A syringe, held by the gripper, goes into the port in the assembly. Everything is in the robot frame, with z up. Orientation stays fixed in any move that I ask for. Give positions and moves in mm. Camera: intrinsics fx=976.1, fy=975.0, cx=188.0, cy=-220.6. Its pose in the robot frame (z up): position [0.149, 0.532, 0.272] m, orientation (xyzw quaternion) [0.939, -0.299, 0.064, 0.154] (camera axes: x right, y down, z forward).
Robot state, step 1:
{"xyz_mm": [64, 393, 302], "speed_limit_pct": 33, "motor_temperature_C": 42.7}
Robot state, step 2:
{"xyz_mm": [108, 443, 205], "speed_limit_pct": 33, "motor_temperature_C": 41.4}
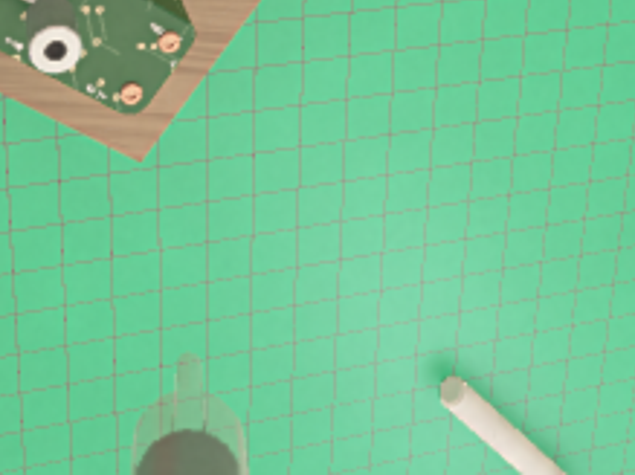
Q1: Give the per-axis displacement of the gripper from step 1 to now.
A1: [44, 50, -97]
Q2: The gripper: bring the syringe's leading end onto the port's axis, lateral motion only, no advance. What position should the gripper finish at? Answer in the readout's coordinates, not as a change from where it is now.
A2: [103, 456, 205]
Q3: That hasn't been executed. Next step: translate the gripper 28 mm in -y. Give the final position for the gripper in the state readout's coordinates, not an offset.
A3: [108, 415, 205]
